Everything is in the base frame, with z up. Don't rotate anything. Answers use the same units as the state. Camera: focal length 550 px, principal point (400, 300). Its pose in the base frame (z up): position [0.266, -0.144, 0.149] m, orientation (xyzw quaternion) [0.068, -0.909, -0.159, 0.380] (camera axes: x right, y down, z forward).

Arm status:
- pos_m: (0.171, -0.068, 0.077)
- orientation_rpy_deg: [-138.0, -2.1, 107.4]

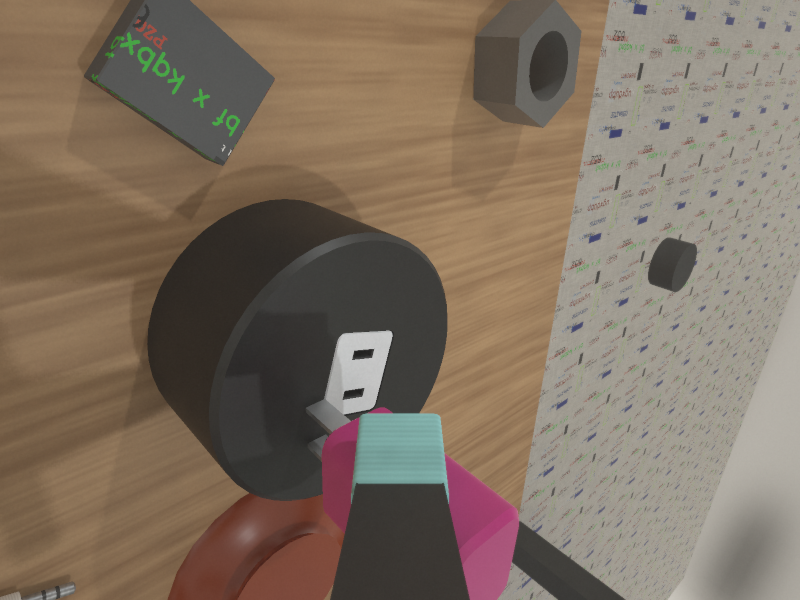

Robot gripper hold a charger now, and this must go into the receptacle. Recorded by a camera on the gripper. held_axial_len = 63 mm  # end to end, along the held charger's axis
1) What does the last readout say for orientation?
[-138.0, -2.1, 107.4]
